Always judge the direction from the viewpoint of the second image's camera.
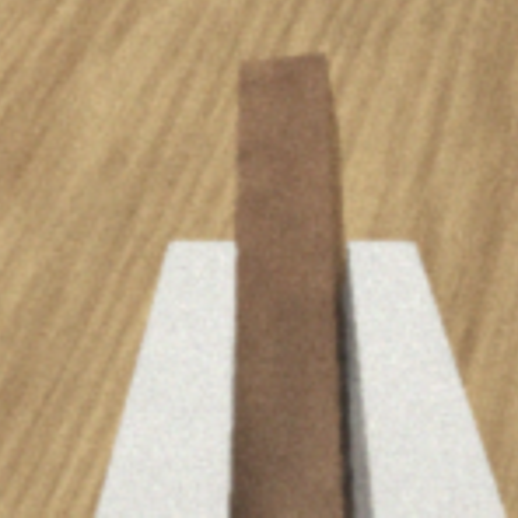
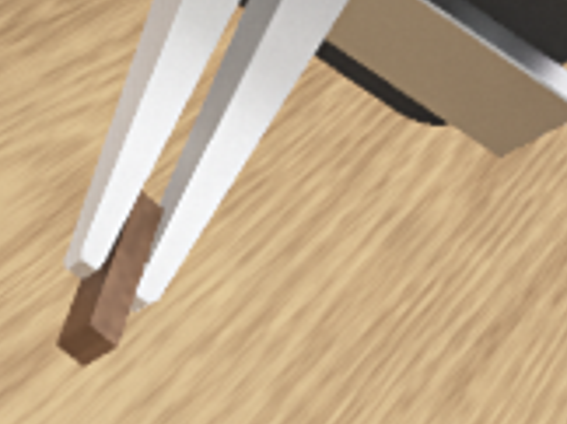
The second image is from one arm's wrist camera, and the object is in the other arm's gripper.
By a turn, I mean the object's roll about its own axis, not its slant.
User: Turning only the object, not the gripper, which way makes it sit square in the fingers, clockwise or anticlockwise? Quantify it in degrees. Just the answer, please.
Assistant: anticlockwise, 9 degrees

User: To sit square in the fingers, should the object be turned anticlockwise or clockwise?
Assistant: anticlockwise

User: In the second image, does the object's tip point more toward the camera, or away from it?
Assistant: toward
